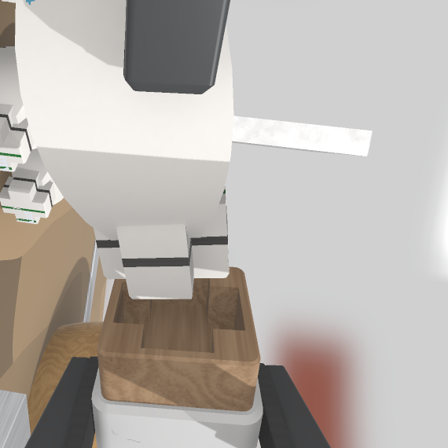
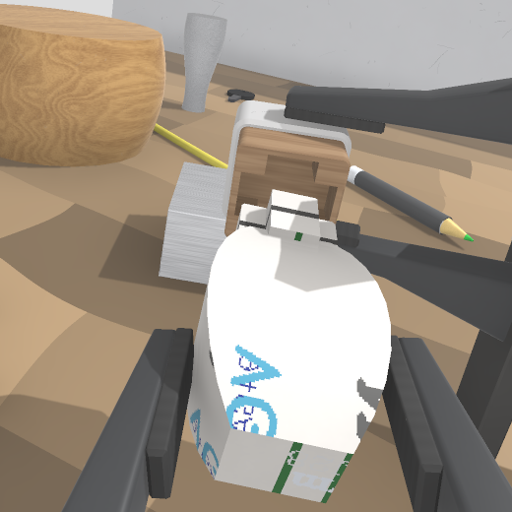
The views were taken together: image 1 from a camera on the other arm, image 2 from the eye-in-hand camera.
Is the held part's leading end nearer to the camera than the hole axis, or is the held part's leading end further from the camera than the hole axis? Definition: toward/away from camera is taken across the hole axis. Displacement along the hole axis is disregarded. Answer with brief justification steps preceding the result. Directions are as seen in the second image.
The second image: tip at (283, 228), hole at (284, 201)
The first image: tip at (168, 262), hole at (178, 304)
Let g be the gap along the axis, d the offset away from the second image's camera, and s the offset to the right in the second image
s ≈ -0.4 mm
In the second image it looks 5.3 mm out along the axis: 0.48 g + 0.88 d = 5.3
In the first image it looks 6.0 mm out along the axis: 0.77 g - 0.12 d - 0.63 s = 6.0
Solving: g = 7.7 mm, d = 1.8 mm
So: Further

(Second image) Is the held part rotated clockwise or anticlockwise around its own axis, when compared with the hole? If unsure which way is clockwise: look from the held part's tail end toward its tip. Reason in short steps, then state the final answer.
Across its tip, its midline runs from (240, 219) to (326, 237)
Matched to the hole, that would run from (239, 221) to (327, 235)
So it's rolled about 4° clockwise
So: Clockwise

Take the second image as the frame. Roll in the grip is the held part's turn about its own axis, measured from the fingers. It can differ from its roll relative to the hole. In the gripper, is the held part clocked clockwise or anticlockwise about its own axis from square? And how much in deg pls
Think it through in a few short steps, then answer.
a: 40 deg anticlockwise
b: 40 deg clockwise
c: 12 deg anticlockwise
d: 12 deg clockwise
Across its tip, its midline runs from (240, 219) to (326, 237)
Square in the fingers, that would run from (239, 227) to (328, 230)
So it's rolled about 12° clockwise
So: d

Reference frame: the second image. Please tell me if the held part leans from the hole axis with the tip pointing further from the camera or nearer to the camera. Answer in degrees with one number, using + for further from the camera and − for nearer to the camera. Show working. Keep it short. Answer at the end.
If it were straight, the held part would be seen about 32° from end-on
It's seen about 38° from end-on
Its tail end leans 38 - 32 = 6° further from the camera, so its tip points nearer to the camera
So: -6
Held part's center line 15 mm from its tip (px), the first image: (156, 169)
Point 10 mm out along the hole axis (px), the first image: (180, 251)
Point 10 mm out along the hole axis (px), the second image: (285, 227)
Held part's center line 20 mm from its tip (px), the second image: (282, 307)
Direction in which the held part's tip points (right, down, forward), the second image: [0.11, -0.51, 0.85]
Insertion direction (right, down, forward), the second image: [0.10, -0.40, 0.91]
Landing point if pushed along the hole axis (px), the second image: (282, 208)
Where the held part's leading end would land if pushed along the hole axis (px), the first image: (167, 303)
